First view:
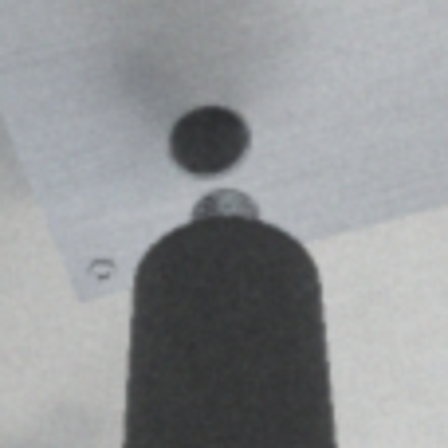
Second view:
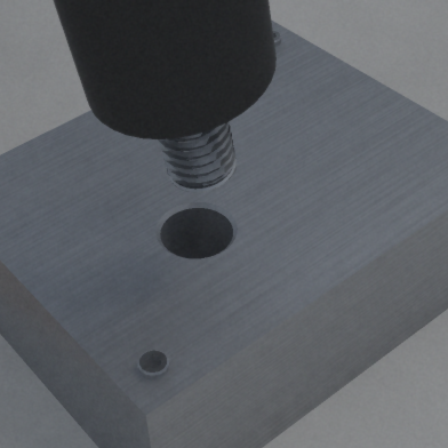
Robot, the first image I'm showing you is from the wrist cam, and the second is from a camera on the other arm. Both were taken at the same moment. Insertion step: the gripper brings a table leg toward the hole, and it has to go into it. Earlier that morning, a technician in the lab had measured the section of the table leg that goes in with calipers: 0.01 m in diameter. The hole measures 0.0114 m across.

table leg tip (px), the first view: [225, 216]
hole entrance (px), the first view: [209, 144]
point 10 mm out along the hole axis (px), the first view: [220, 182]
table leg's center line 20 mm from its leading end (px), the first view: [227, 312]
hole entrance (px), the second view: [196, 229]
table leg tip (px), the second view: [202, 169]
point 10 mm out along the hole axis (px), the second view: [193, 179]
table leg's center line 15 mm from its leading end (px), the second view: [181, 81]
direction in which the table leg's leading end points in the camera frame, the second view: [0.18, 0.55, 0.81]
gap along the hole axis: 13.9 mm
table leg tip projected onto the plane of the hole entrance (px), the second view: [205, 241]
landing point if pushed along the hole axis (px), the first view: [209, 161]
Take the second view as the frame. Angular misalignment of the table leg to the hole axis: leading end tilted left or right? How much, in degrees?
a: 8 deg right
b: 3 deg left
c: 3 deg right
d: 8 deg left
a
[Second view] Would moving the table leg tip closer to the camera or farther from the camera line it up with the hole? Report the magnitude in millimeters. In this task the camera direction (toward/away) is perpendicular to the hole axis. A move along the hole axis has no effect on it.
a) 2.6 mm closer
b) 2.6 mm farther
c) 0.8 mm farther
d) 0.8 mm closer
b
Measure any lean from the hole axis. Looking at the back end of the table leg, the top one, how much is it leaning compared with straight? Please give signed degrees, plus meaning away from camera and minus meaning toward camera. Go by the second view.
-4°
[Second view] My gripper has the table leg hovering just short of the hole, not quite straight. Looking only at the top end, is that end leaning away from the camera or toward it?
Toward the camera.
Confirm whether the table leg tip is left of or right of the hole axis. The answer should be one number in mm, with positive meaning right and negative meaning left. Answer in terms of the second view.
1.3
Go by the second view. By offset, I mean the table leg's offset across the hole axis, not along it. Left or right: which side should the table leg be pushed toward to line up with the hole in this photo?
left
